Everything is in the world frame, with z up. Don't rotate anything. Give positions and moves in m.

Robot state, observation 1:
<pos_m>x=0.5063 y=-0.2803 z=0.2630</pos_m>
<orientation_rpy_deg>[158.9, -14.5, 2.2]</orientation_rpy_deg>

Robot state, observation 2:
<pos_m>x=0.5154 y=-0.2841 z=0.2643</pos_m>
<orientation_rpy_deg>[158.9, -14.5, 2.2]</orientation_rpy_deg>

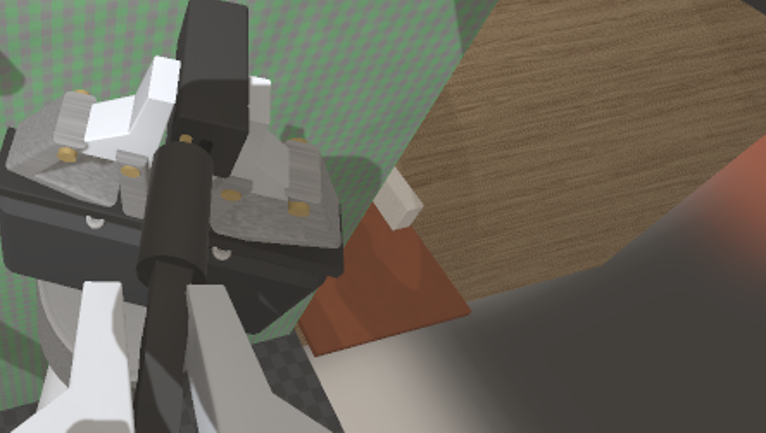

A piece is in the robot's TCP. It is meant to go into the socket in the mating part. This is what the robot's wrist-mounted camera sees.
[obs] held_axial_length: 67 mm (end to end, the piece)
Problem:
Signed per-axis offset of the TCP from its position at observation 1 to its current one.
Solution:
x=0.0091 y=-0.0038 z=0.0013
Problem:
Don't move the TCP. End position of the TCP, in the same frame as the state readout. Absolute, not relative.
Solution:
x=0.5154 y=-0.2841 z=0.2643
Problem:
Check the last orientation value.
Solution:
[158.9, -14.5, 2.2]
